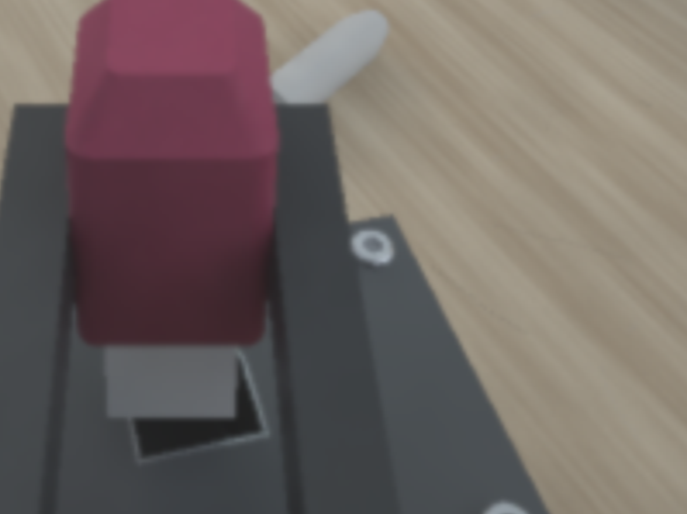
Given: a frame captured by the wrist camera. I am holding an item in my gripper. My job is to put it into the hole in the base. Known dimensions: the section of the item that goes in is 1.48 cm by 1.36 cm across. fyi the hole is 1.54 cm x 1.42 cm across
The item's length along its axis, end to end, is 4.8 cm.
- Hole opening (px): [186, 382]
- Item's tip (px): [171, 354]
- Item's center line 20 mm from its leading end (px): [171, 232]
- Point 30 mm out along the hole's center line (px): [198, 193]
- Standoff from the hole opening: 5 mm
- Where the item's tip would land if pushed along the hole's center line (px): [169, 384]
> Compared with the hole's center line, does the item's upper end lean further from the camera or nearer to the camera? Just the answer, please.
Nearer
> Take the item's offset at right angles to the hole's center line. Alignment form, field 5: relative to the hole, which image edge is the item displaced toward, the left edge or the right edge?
Left edge
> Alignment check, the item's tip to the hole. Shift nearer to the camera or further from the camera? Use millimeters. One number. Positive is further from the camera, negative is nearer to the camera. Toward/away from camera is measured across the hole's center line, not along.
0
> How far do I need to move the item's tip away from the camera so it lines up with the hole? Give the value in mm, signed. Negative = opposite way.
0
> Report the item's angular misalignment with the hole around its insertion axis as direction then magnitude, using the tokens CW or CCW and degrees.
CW 13
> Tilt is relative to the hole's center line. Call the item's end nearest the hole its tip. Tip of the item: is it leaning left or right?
Right.
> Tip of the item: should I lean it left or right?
Left.
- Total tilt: 3 deg
